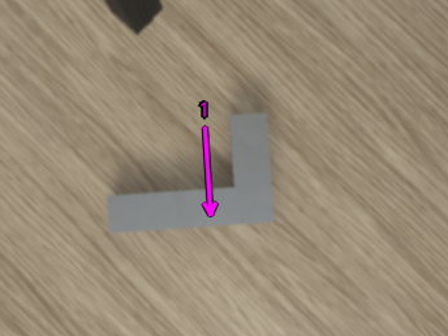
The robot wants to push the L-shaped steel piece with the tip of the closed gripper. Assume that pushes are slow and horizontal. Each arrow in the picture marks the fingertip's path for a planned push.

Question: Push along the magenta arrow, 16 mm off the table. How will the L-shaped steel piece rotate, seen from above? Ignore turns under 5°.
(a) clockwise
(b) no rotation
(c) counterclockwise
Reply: b
